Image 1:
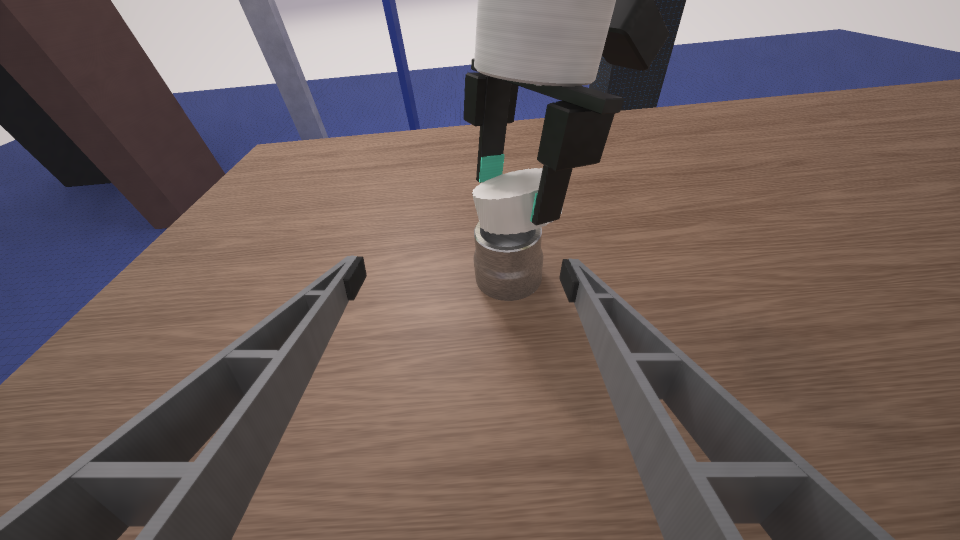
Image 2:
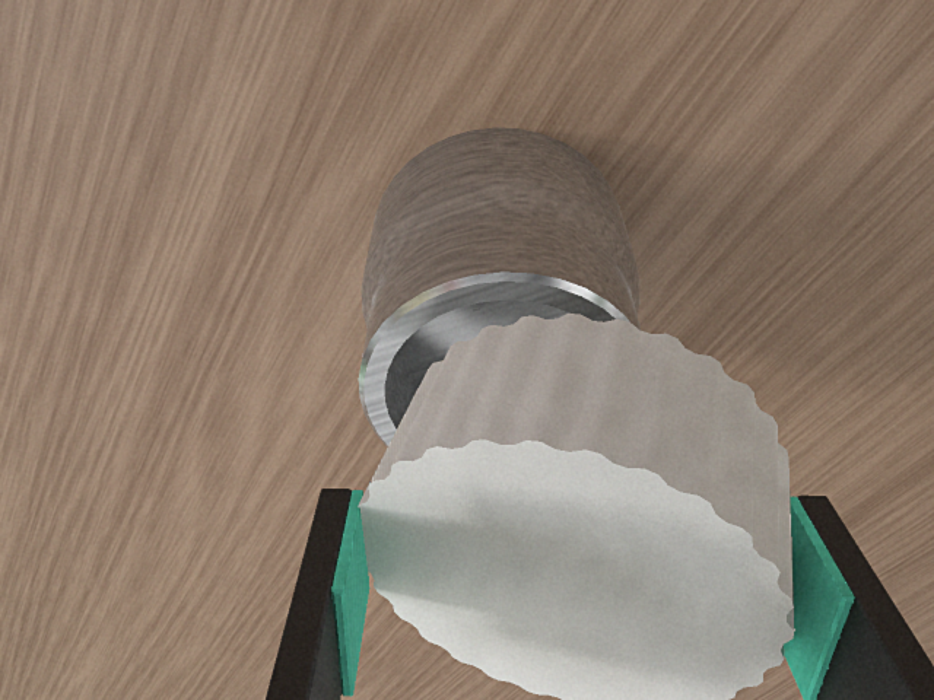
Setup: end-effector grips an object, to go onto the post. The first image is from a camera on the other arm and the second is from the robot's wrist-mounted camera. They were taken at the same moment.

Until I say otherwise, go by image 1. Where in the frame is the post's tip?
[507, 229]

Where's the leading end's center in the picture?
[520, 215]

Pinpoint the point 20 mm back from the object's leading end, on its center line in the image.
[514, 186]

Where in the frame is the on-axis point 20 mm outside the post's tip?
[507, 205]

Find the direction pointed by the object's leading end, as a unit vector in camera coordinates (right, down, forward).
[0.24, 0.84, 0.49]

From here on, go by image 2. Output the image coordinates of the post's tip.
[504, 397]

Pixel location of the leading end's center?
[587, 464]

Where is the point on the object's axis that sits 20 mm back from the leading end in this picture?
[561, 577]

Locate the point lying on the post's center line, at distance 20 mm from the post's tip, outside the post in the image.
[508, 490]

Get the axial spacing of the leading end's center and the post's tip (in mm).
17.1 mm

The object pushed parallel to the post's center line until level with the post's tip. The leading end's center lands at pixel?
[575, 387]

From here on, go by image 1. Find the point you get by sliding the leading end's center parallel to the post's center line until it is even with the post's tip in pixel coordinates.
[520, 235]

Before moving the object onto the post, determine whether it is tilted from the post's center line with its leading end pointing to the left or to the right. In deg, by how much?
right, 10°

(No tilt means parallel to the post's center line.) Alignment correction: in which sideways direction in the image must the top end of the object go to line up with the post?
Right

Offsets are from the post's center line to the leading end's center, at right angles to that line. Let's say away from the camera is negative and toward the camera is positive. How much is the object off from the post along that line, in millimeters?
+8.0 mm

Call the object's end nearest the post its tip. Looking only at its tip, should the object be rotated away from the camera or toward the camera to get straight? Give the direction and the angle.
Away from the camera, 13°

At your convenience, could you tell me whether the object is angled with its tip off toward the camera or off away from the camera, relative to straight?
Toward

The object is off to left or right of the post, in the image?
Right

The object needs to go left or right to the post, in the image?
Left
